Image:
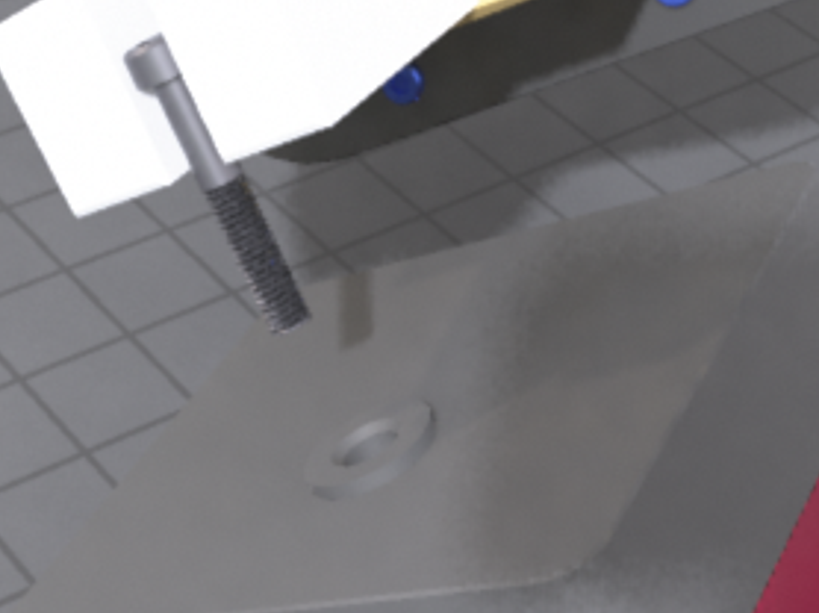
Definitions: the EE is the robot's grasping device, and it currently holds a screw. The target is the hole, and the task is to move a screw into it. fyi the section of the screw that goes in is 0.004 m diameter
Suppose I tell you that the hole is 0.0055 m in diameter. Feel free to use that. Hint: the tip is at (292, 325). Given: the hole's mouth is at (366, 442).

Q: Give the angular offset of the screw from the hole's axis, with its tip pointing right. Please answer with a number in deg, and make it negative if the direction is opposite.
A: -4
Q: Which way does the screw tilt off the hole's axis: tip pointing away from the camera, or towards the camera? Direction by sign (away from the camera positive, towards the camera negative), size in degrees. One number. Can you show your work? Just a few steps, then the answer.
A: If it were straight, the screw would be seen about 71° from end-on
It's seen about 76° from end-on
Its tail end leans 76 - 71 = 5° away from the camera, so its tip points towards the camera
So: -5
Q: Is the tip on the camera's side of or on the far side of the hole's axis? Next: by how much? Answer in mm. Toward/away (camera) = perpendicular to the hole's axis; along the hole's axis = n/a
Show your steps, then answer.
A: Tip at (292, 325), hole at (366, 442)
Gap along the axis ≈ 13.2 mm
Pushed straight in, it lands at (362, 448)
Its miss has a component of 3.5 px towards the camera
Scale that way ≈ 4.5 px/mm
Offset = 3.5 / 4.5 = 0.8 mm
So: camera's side, 0.8 mm
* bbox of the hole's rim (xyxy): [339, 423, 393, 461]
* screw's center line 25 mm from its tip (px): (159, 49)
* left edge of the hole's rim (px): (339, 458)
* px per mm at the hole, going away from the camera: 4.5
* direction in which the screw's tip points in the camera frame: [0.42, 0.82, 0.40]
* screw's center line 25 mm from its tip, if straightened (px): (141, 64)
